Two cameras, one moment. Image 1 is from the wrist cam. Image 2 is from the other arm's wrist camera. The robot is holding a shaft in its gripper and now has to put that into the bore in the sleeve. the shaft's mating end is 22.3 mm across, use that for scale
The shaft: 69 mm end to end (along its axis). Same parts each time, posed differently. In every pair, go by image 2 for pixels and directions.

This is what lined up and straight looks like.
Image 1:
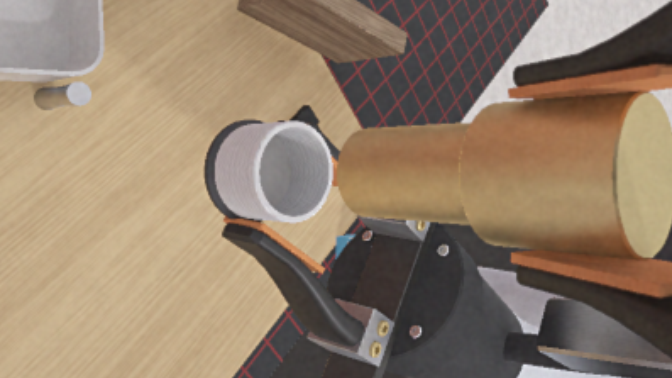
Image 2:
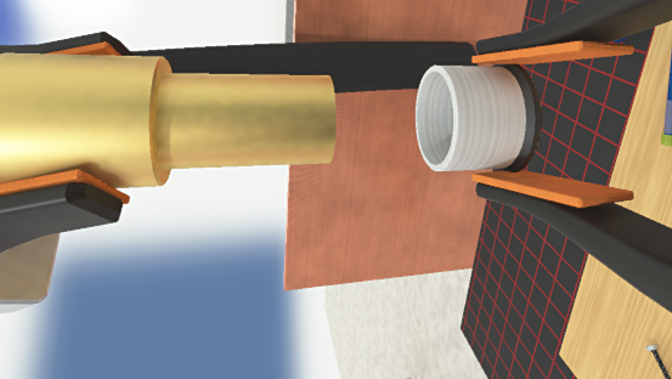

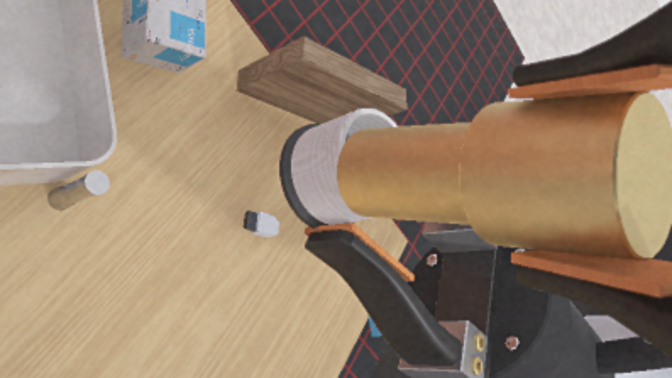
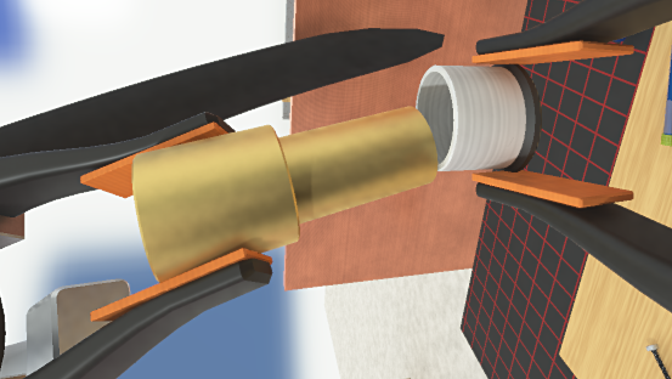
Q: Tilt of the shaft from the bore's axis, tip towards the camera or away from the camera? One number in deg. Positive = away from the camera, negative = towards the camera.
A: 5
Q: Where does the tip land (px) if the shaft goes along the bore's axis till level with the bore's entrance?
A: [426, 144]
